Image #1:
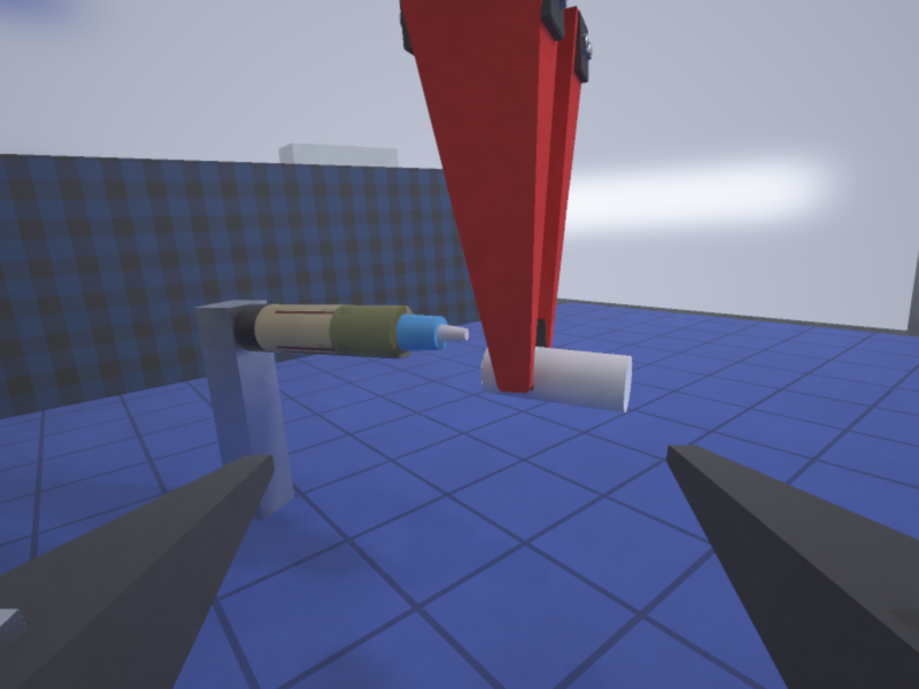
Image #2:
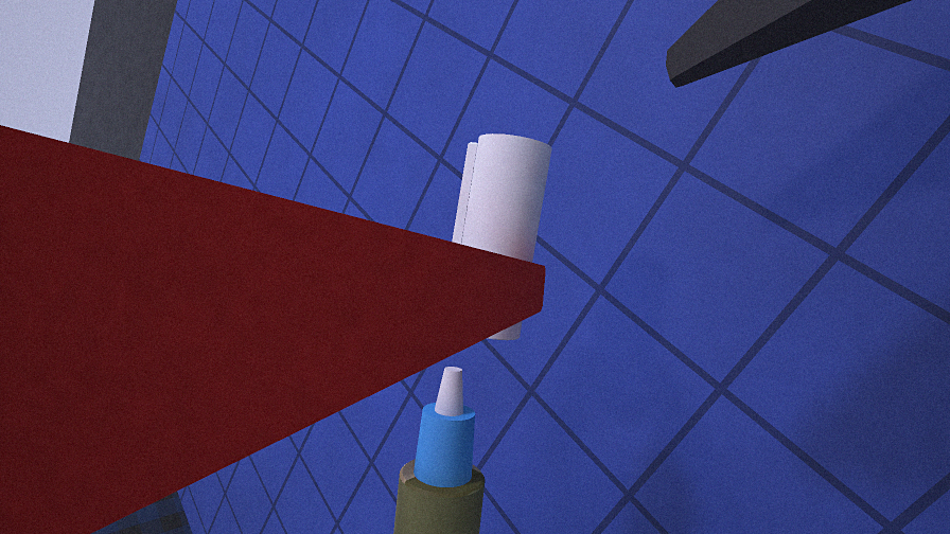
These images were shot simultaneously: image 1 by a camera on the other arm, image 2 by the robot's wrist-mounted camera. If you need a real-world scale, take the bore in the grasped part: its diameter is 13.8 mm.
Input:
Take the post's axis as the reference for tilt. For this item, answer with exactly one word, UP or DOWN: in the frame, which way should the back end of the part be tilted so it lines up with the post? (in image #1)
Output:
UP
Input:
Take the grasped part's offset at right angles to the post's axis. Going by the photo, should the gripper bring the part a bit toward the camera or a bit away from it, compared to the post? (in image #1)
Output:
A bit toward the camera, 5.4 mm.
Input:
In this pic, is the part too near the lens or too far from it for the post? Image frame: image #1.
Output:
Too far
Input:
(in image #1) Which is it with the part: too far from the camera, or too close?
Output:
Too far from the camera, 5.4 mm.
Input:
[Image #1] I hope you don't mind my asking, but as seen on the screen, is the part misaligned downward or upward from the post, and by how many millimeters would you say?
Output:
Downward, 11.2 mm
